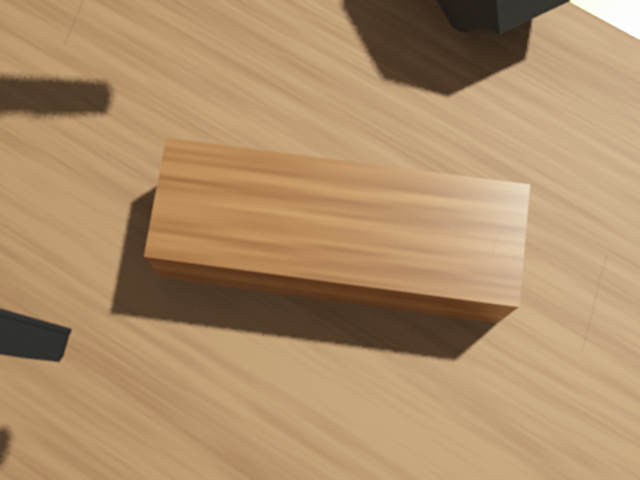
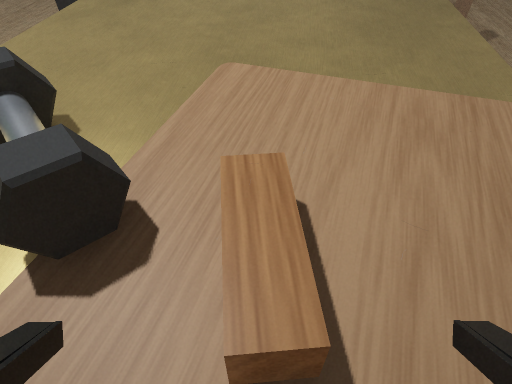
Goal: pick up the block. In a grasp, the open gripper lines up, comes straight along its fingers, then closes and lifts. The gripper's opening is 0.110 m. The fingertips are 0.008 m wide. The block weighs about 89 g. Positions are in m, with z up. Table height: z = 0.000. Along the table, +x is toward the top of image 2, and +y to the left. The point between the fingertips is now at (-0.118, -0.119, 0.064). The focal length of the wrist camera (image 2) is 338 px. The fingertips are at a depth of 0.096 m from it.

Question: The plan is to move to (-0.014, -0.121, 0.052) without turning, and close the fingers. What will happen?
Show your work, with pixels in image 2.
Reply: Open fingertips: (155, 145) and (364, 144)
Their height above the table: 0.052 m
Way in: clear.
Between the pads: nothing. They close 0.021 m to the side of it.
Answer: The fingers miss it, and close on air.
